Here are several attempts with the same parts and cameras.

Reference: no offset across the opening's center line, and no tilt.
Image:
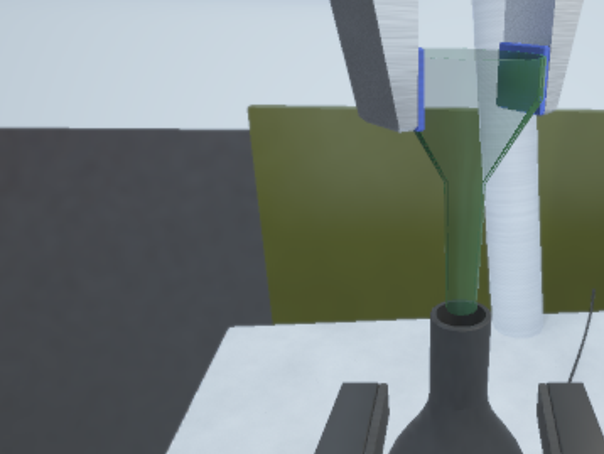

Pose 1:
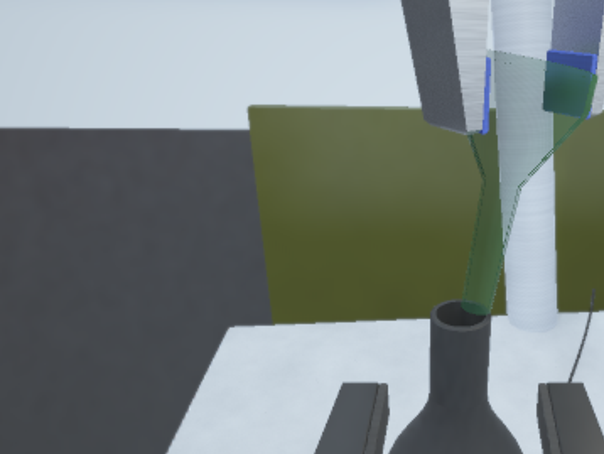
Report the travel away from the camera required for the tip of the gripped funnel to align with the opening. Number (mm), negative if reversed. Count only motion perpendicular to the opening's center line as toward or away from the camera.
-1.4

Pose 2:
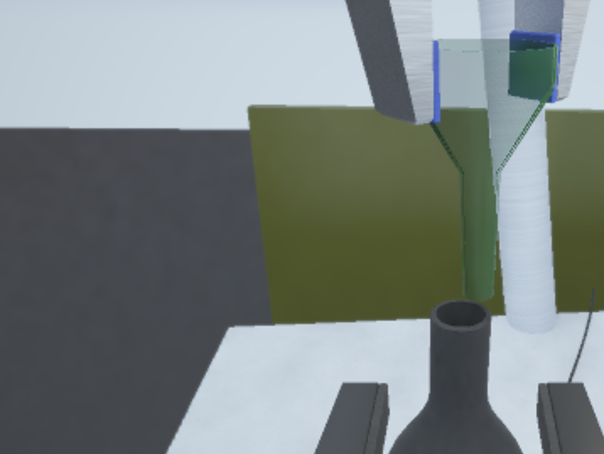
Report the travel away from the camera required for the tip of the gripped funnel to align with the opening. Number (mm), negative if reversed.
-4.8

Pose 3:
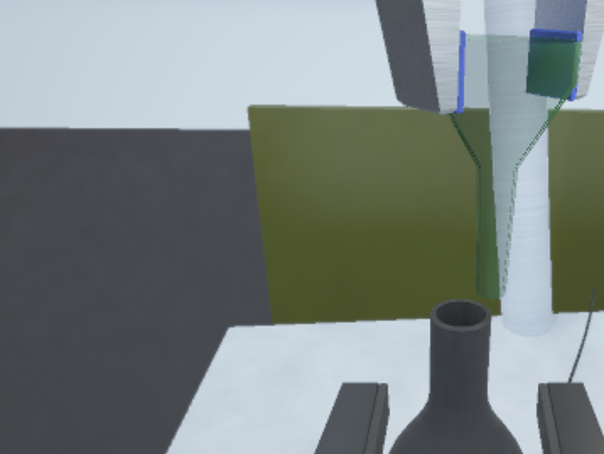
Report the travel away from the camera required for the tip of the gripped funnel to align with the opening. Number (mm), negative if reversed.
-3.6

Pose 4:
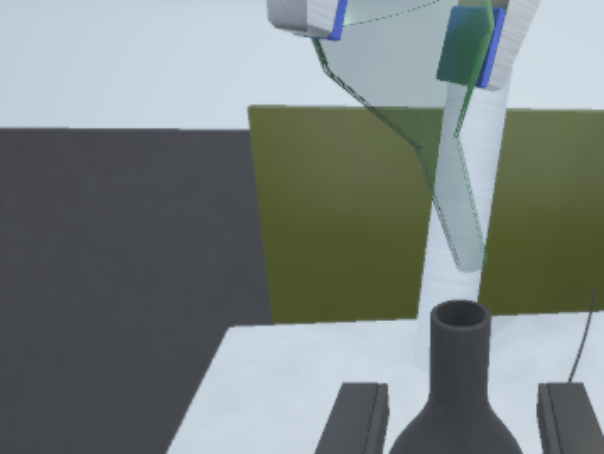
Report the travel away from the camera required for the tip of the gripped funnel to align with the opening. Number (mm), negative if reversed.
3.2
